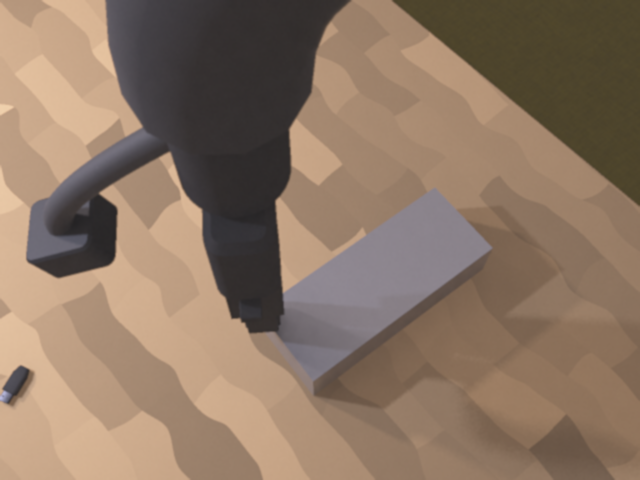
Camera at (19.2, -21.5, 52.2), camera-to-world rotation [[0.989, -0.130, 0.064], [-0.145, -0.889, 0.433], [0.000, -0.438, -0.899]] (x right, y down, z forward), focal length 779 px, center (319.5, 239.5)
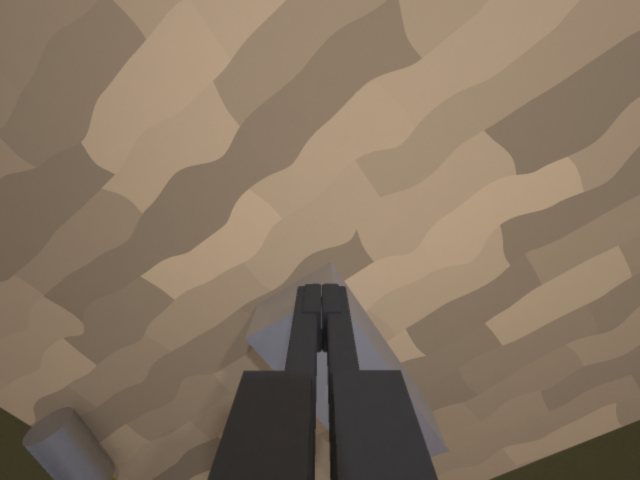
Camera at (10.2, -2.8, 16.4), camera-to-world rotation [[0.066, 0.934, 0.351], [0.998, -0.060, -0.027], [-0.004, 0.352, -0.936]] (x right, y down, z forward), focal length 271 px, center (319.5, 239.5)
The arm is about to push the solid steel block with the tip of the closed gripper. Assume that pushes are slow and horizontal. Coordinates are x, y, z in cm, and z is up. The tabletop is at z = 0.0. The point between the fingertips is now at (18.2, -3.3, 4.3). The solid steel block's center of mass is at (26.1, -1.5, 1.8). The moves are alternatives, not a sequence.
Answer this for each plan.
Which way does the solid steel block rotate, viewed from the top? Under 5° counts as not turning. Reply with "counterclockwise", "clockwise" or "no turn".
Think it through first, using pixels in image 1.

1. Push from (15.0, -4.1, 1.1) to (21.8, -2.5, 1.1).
Center of mass: (375, 288)
Path: (221, 349) to (316, 313)
The line of the push goes through the center of mass.
That leaves almost no lever to turn it.
Answer: no turn

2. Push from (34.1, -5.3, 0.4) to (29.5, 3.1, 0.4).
Center of mass: (375, 288)
Path: (495, 330) to (408, 233)
Looking along the push, its line passes 5.1 cm right of the center of mass.
Pushing on the right turns it counterclockwise.
Answer: counterclockwise

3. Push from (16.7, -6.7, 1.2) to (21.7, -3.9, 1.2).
Center of mass: (375, 288)
Path: (249, 382) to (318, 333)
The line of the push goes through the center of mass.
That leaves almost no lever to turn it.
Answer: no turn

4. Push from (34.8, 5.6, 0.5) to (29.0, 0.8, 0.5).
Center of mass: (375, 288)
Path: (470, 194) to (407, 261)
Looking along the push, its line passes 0.1 cm left of the center of mass.
That leaves almost no lever to turn it.
Answer: no turn
